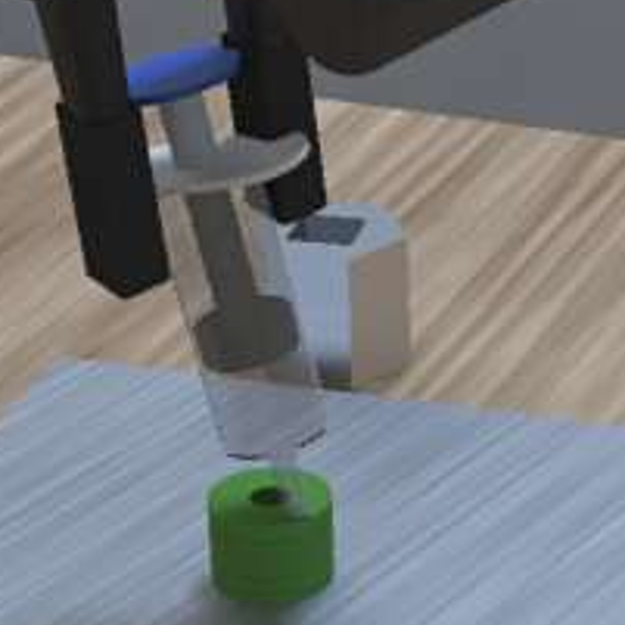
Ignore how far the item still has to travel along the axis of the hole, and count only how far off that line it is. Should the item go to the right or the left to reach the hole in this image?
The left
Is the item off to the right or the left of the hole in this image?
The right
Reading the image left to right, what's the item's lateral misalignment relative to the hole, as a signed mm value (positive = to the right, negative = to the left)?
+4.5 mm
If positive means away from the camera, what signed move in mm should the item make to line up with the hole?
+7.2 mm
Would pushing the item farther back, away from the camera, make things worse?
No
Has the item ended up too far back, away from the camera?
No
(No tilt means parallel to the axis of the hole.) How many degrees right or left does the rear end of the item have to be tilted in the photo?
12° right.
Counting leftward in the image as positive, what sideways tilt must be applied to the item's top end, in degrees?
-12°
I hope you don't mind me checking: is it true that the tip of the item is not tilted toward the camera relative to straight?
No
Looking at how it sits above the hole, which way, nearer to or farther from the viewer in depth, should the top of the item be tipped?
Toward the viewer
